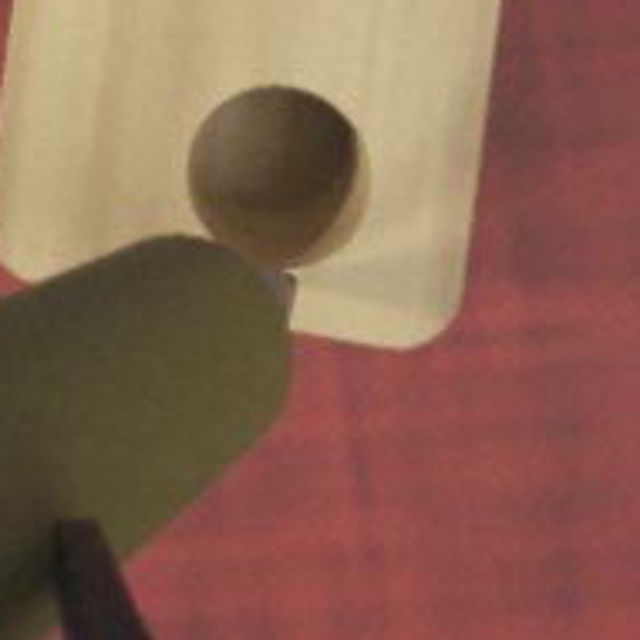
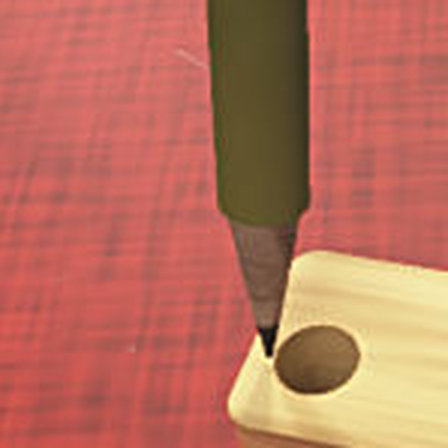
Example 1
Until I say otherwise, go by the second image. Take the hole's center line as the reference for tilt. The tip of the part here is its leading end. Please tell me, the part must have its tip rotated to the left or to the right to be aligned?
To the right.
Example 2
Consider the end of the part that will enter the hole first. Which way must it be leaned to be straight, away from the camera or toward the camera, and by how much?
Away from the camera, 11°
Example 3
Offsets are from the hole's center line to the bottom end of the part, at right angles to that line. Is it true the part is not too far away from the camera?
No
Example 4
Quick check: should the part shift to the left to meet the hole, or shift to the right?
It should shift to the right.
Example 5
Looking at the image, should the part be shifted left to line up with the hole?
No
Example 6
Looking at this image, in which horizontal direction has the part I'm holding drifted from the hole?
To the left.
